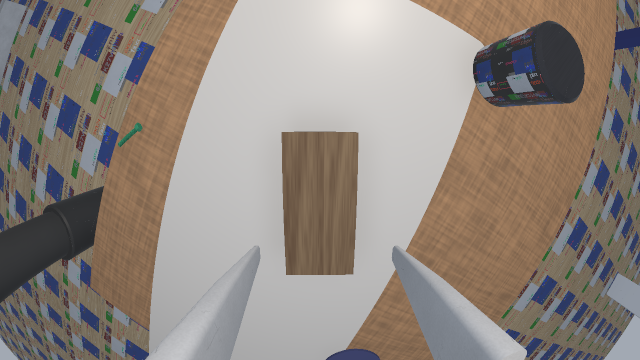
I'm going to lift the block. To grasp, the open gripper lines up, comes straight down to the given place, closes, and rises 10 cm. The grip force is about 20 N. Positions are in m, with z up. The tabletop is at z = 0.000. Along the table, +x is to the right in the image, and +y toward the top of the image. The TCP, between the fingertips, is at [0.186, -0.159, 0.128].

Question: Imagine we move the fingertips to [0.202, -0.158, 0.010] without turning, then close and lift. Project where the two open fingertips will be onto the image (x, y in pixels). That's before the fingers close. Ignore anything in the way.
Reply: [300, 199] and [376, 199]

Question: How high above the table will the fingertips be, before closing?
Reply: 0.010 m

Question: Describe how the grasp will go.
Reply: A finger hits the block on the way in.

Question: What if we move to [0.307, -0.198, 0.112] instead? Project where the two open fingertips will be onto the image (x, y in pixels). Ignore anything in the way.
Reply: [439, 285] and [515, 272]

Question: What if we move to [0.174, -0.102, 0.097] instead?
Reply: [247, 149] and [366, 150]
